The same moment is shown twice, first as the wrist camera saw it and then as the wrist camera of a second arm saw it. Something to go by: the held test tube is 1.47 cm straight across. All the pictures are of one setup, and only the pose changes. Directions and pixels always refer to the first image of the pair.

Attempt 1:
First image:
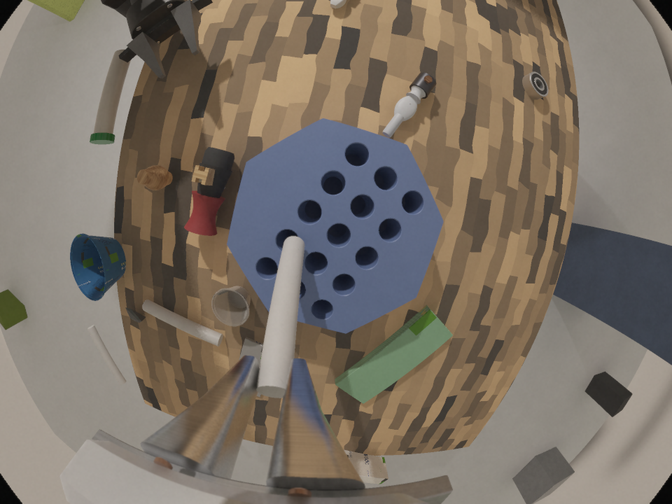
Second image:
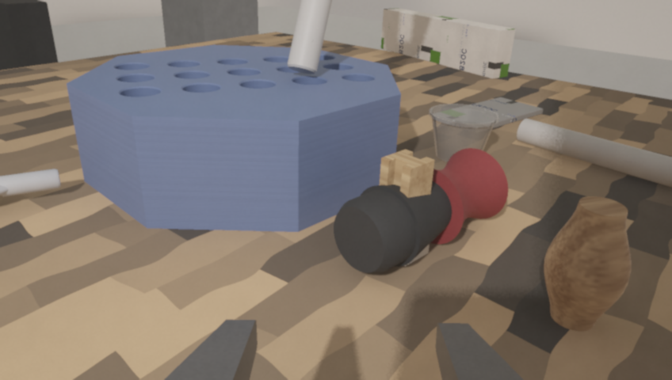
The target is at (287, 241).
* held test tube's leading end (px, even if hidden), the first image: (294, 244)
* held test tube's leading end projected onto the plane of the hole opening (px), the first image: (295, 243)
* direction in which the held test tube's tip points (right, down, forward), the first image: [-0.03, -0.61, 0.79]

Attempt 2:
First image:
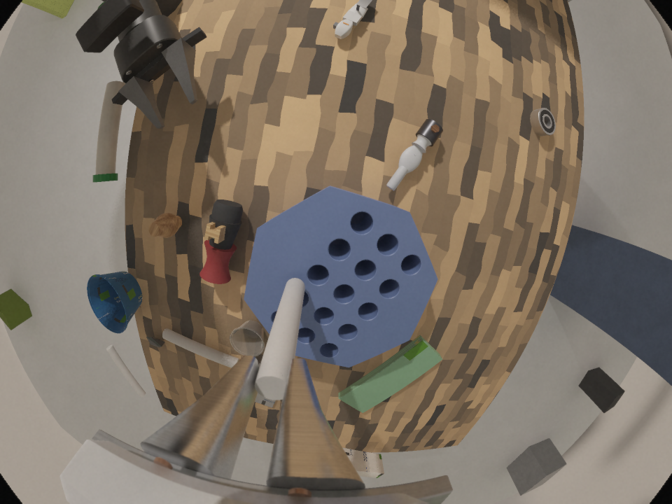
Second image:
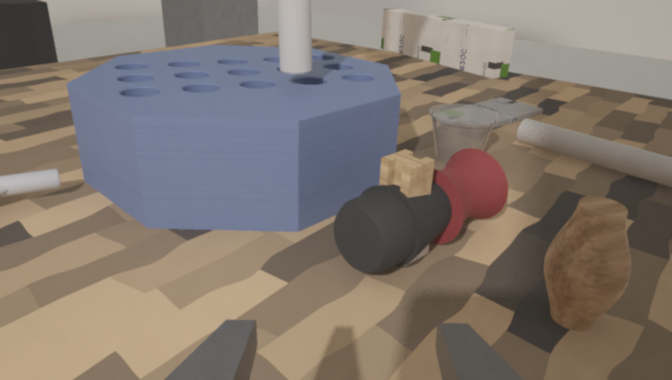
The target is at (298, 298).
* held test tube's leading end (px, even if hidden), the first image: (295, 286)
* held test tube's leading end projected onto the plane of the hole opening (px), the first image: (296, 282)
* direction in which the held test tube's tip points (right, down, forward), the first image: [-0.05, -0.27, 0.96]
